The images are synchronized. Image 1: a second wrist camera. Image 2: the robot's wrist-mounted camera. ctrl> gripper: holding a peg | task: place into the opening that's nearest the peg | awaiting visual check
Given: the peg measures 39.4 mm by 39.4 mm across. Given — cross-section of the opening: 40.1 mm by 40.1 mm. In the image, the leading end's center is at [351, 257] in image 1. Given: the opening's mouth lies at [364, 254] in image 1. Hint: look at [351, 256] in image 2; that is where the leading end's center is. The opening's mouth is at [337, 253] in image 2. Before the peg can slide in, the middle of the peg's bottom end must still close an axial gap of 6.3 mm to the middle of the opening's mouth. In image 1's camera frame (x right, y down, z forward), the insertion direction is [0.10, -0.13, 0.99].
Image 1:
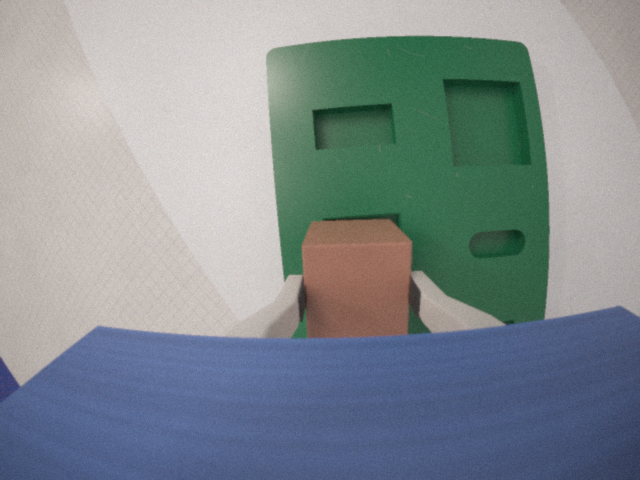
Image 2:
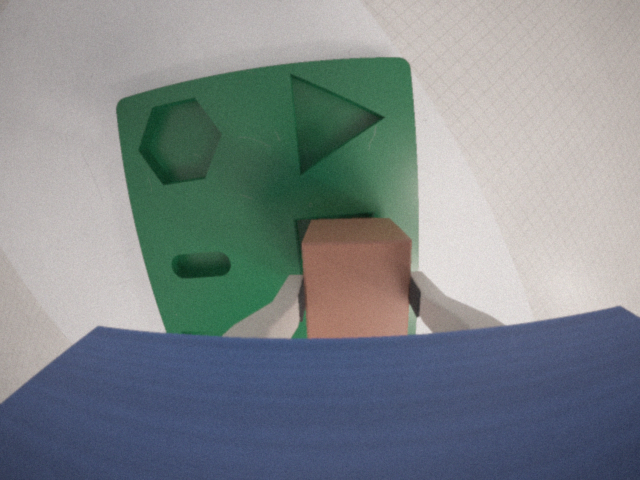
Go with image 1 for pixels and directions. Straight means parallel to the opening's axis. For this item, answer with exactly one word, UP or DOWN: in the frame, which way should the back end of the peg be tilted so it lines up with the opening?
UP
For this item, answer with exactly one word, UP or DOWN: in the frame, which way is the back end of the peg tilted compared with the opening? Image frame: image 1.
DOWN
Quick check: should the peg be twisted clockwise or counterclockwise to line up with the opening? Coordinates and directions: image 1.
counterclockwise
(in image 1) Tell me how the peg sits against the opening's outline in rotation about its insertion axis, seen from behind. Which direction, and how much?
Clockwise, 3 degrees
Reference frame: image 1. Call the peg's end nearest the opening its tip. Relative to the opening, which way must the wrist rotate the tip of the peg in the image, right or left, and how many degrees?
Right, 3 degrees
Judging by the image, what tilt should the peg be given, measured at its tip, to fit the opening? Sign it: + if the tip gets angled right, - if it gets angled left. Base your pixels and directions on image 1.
3°
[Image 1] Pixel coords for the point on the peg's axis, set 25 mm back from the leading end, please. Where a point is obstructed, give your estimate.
[354, 273]
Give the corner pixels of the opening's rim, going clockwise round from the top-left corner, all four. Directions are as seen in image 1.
[324, 220], [399, 214], [402, 287], [330, 292]
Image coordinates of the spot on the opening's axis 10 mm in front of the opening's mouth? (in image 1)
[365, 257]
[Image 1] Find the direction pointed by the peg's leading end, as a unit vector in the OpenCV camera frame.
[0.04, -0.22, 0.97]
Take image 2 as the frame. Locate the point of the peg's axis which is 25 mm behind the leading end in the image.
[354, 271]
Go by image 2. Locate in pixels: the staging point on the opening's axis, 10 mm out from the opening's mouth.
[338, 260]
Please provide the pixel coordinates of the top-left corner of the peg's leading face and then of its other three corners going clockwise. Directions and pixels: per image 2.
[313, 221], [387, 219], [386, 288], [316, 291]
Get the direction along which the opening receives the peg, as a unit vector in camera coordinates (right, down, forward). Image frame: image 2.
[-0.02, -0.31, 0.95]
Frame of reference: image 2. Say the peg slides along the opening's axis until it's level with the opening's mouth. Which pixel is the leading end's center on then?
[350, 251]
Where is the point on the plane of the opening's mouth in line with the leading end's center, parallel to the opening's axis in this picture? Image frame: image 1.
[351, 255]
